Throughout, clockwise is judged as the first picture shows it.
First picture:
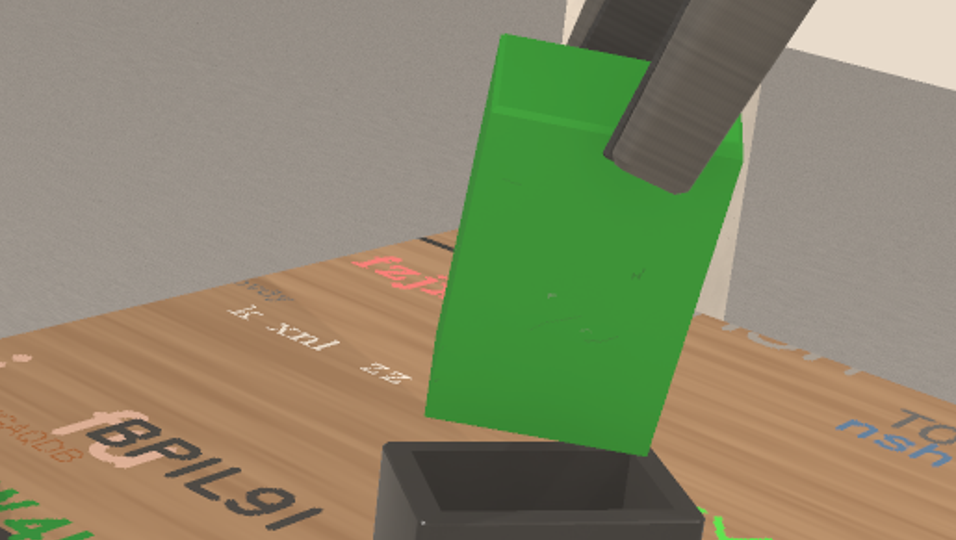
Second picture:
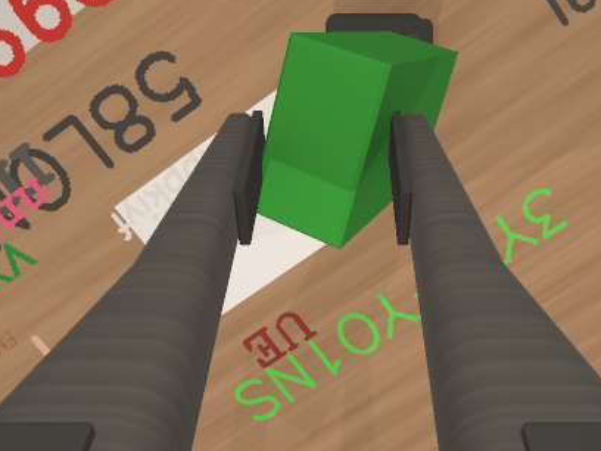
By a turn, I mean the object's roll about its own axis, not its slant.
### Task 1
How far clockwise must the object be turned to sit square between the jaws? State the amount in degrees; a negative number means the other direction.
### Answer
-15.7
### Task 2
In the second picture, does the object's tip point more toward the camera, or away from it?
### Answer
Away
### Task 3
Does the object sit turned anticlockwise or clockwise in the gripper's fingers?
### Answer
Clockwise
